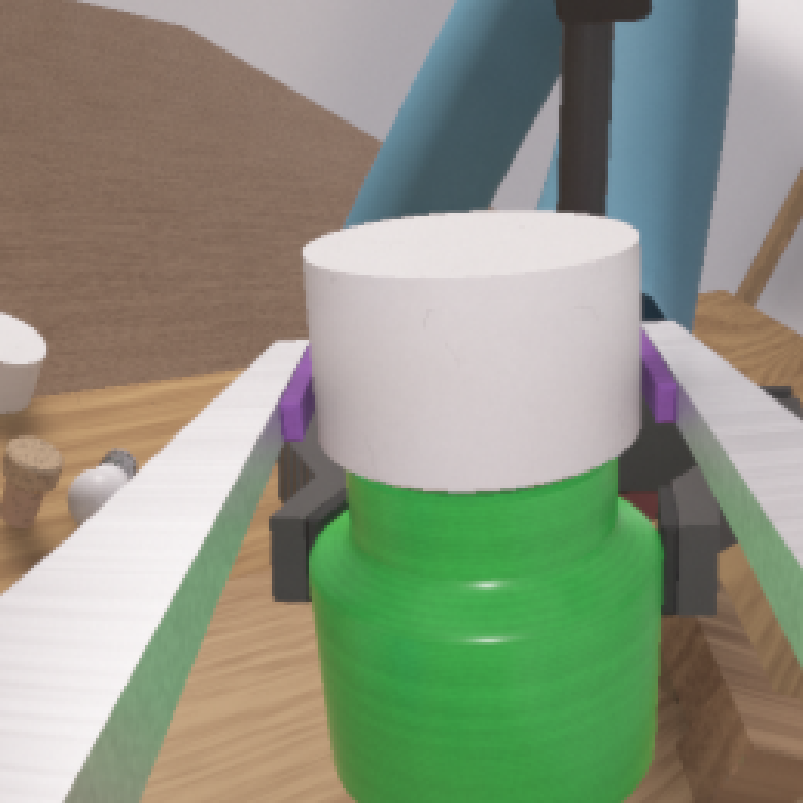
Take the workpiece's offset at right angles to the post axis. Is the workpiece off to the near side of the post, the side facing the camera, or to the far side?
near
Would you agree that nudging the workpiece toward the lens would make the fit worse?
Yes
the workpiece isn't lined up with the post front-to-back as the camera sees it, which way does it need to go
back, away from the camera
